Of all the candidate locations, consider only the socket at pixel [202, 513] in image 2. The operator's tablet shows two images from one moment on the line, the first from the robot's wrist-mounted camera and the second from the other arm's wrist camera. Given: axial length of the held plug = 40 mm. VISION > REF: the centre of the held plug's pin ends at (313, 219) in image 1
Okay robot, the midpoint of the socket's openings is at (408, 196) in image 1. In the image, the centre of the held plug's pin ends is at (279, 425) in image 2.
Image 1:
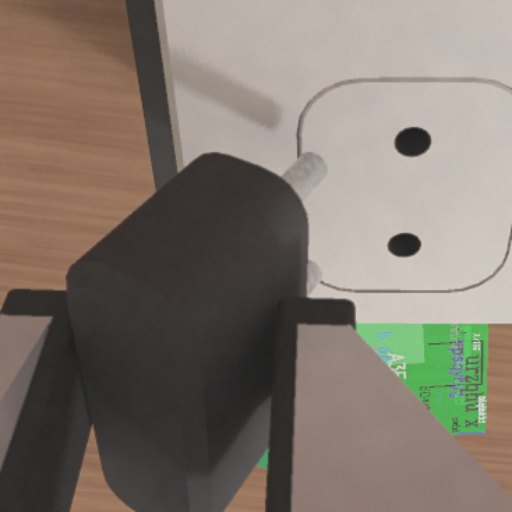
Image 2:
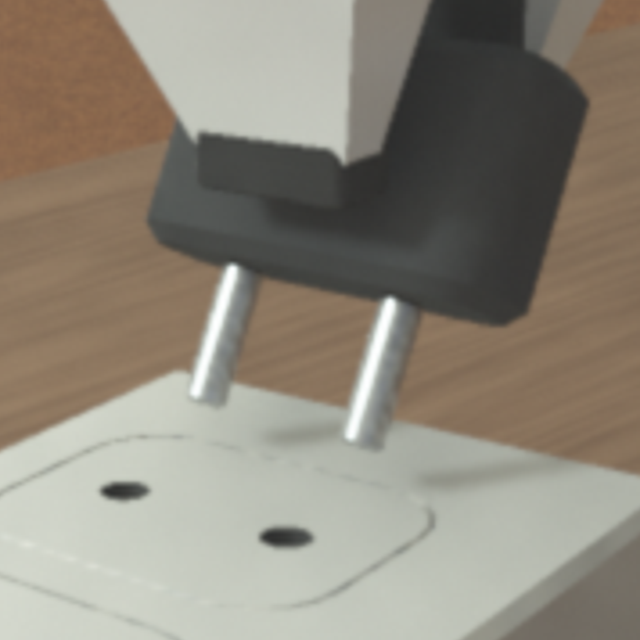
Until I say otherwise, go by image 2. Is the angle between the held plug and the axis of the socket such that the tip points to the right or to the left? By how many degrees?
Left, 17 degrees
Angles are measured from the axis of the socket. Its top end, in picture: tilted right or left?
right
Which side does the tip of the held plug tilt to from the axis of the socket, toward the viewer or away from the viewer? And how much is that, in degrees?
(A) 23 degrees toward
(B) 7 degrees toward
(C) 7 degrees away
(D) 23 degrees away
A
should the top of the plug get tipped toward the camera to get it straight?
yes
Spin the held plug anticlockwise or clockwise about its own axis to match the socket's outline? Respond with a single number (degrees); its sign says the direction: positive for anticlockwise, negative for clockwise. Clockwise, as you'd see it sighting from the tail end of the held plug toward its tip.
2
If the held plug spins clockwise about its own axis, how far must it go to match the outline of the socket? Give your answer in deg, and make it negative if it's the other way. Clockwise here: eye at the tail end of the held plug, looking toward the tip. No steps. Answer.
-2
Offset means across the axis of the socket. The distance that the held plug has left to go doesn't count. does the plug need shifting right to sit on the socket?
no
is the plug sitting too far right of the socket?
yes
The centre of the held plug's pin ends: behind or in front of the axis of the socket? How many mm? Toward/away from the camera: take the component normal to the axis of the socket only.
Behind, 11.3 mm
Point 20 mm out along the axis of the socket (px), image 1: (421, 297)
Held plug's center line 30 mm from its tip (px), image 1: (187, 363)
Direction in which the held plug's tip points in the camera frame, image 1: [0.50, -0.52, 0.69]
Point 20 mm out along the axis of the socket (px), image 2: (197, 315)
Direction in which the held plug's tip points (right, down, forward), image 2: [-0.29, 0.95, -0.04]
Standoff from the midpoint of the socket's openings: 4.6 mm
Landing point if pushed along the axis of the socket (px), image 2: (279, 468)
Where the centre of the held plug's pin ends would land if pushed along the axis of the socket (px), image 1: (313, 198)
